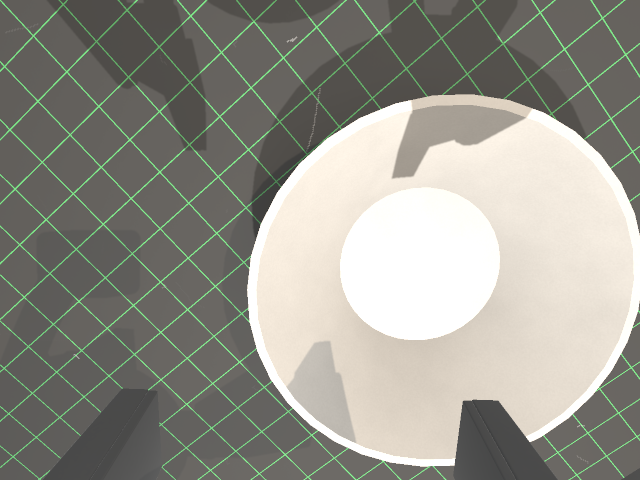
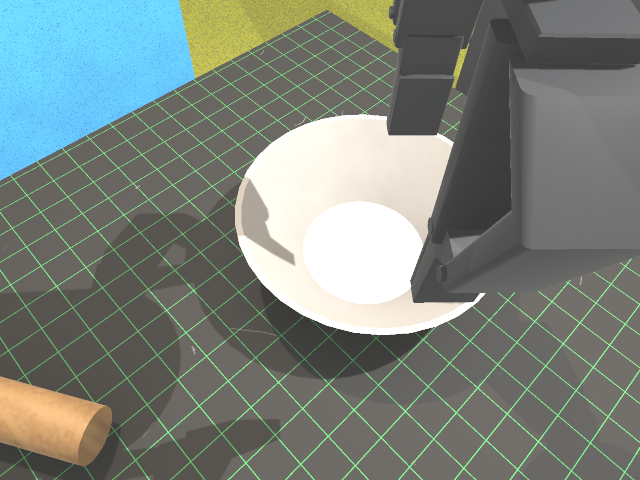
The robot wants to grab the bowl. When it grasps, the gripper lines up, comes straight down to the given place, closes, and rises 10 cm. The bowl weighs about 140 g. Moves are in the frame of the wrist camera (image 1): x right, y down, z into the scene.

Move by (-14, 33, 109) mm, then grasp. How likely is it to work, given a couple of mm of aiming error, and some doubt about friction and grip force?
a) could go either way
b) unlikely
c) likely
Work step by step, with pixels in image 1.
Open fingertips: (212, 400) and (359, 404)
Their height above the table: 19 mm
Way in: a finger hits the bowl at (364, 451).
Answer: b

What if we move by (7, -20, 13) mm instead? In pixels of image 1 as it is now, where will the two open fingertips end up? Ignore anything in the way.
(203, 332) and (467, 340)

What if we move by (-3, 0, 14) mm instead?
(167, 406) and (429, 414)

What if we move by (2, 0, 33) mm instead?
(206, 384) and (432, 391)
